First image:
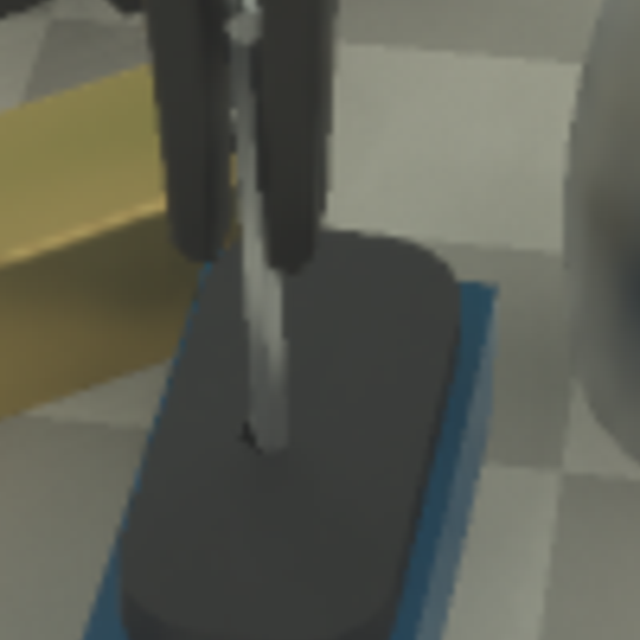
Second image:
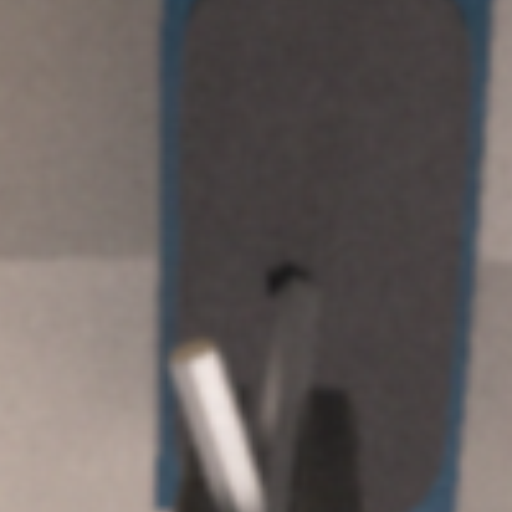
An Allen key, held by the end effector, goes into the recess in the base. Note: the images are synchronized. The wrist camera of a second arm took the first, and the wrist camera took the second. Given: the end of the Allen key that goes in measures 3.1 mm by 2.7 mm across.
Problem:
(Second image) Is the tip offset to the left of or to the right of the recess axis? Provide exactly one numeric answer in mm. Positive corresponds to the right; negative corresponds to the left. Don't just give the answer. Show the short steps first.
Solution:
Tip at (299, 295), recess at (287, 284)
Gap along the axis ≈ 0.2 mm
Pushed straight in, it lands at (299, 294)
Its miss has a component of 11.4 px to the right
Scale that way ≈ 12.71 px/mm
Offset = 11.4 / 12.71 = 0.9 mm
Answer: 0.9

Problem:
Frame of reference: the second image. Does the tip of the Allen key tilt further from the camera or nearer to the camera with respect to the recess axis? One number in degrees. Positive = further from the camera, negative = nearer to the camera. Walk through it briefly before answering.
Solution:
Tip at (299, 295)
30 mm back along its center line: (277, 471)
If it were straight, that would be at (295, 472)
The difference has a component of 0.2 px nearer to the camera
At about 13.34 px/mm, that's 0.2 / 13.34 = 0.0 mm
Its rear end leans asin(0.0 / 30) = 0° that way
Answer: 0

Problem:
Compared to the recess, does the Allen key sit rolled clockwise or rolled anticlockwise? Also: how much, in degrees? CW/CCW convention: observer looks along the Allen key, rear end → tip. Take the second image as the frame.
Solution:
Unclear from this view: somewhere between 11 degrees clockwise and 22 degrees anticlockwise. A closer look or another angle would help.

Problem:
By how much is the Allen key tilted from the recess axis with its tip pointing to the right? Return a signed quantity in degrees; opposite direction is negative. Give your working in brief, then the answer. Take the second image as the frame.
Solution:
Tip at (299, 295)
30 mm back along its center line: (277, 471)
If it were straight, that would be at (295, 472)
The difference has a component of 18.0 px to the left
At about 15.0 px/mm, that's 18.0 / 15.0 = 1.2 mm
Its rear end leans asin(1.2 / 30) = 2° that way, so its tip points to the right
Answer: 2

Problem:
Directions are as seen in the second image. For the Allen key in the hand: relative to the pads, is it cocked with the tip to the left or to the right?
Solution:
Right
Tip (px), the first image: (271, 441)
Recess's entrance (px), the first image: (263, 434)
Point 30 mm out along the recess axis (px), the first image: (259, 149)
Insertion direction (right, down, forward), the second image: [0.13, -0.48, 0.87]
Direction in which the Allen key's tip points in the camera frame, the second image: [0.17, -0.48, 0.86]
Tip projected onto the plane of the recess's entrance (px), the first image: (271, 442)

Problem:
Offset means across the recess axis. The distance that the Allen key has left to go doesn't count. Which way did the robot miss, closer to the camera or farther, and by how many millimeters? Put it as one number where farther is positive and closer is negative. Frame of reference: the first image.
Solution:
-1.0 mm
